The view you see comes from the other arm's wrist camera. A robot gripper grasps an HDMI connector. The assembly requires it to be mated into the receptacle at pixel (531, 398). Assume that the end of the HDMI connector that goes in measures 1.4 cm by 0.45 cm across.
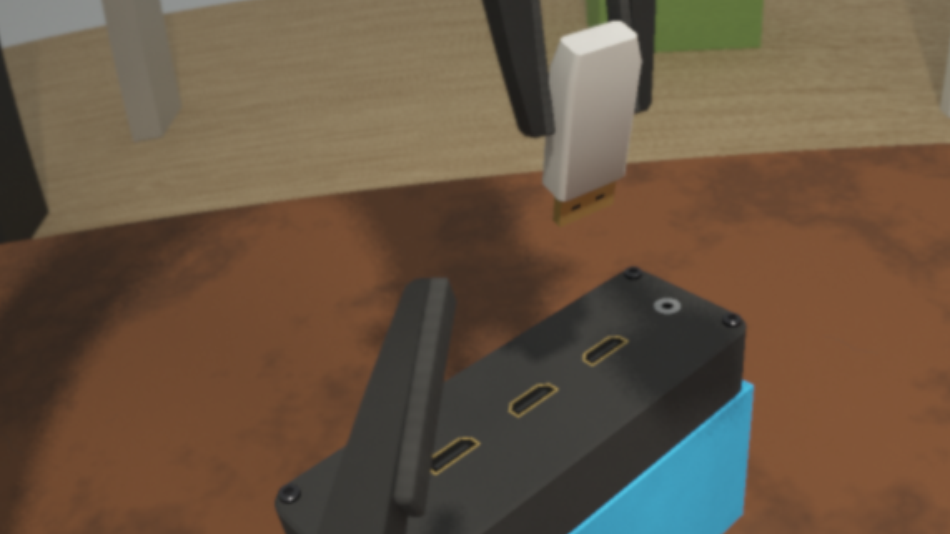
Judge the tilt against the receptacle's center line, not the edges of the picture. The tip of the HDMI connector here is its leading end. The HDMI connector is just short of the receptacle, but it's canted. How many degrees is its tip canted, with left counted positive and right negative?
+5°
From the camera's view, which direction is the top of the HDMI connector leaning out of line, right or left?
Right
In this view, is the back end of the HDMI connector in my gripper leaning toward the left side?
No
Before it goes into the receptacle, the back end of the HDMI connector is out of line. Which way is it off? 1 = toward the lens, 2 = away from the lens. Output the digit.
1
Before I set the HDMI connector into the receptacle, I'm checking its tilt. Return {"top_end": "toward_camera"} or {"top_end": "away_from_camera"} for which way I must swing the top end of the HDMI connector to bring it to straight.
{"top_end": "away_from_camera"}
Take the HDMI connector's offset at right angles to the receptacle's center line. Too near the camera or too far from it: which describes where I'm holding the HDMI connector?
Too near the camera.
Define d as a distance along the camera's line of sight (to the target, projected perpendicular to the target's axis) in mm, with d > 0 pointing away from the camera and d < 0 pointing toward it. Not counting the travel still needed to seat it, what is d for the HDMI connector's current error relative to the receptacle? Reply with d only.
-20.1
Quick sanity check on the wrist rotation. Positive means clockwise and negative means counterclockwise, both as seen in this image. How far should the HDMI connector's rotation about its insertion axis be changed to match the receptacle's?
-11°
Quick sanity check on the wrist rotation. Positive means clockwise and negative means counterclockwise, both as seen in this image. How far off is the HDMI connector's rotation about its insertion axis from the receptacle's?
11°
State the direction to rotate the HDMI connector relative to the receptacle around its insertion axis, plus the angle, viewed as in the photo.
counterclockwise, 11°
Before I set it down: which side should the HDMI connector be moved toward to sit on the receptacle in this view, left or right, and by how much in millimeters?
Left, 15.4 millimeters
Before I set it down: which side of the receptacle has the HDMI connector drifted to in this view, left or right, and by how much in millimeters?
Right, 15.4 millimeters
